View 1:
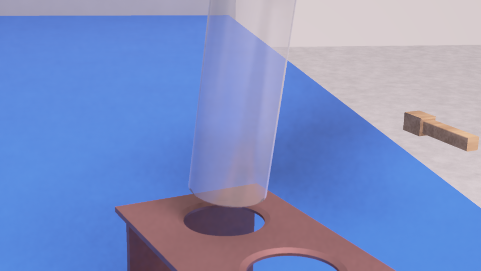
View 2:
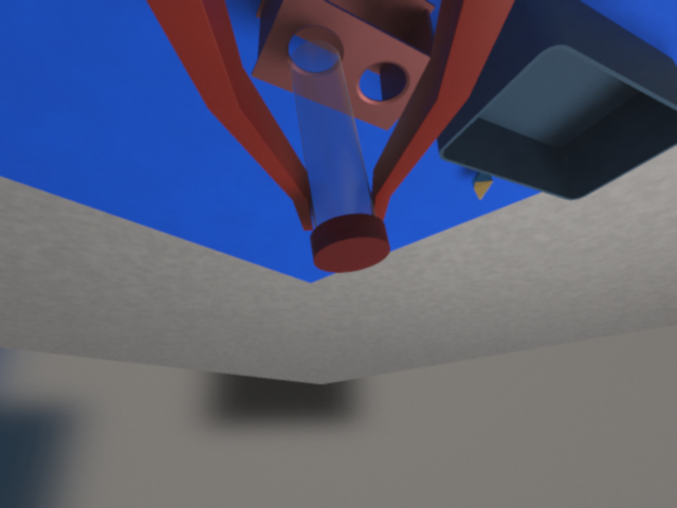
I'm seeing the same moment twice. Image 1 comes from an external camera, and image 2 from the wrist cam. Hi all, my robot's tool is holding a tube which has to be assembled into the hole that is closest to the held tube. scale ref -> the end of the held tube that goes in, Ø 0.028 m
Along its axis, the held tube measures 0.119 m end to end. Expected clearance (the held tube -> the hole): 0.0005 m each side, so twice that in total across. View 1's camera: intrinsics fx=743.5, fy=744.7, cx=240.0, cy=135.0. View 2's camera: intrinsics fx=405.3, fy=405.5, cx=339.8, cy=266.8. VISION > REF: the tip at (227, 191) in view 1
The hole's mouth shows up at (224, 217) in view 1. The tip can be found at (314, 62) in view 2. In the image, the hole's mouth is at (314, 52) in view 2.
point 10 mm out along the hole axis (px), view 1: (224, 190)
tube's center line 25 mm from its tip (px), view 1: (236, 125)
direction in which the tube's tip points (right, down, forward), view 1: [-0.13, 0.93, 0.34]
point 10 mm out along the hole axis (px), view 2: (314, 65)
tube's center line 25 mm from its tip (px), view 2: (321, 95)
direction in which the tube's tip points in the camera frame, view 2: [-0.16, -0.90, 0.40]
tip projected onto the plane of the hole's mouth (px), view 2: (314, 50)
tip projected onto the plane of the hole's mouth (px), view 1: (226, 216)
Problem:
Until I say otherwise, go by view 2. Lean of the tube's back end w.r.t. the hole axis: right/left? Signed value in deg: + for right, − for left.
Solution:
7
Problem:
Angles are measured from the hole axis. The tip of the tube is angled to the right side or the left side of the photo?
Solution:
It is angled to the left side.
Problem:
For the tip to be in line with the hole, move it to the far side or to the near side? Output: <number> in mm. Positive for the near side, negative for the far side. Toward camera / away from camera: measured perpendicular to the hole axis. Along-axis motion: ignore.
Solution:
-1.4
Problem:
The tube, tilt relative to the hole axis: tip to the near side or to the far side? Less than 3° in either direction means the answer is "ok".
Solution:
ok
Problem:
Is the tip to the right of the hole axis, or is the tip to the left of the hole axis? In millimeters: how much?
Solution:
0.2 mm right
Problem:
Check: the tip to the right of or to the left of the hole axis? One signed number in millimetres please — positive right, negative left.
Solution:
0.2
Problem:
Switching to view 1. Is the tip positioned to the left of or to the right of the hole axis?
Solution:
right
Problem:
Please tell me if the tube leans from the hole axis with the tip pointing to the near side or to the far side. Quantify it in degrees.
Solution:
4° to the far side
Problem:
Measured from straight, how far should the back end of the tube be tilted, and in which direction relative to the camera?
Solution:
4°, away from the camera
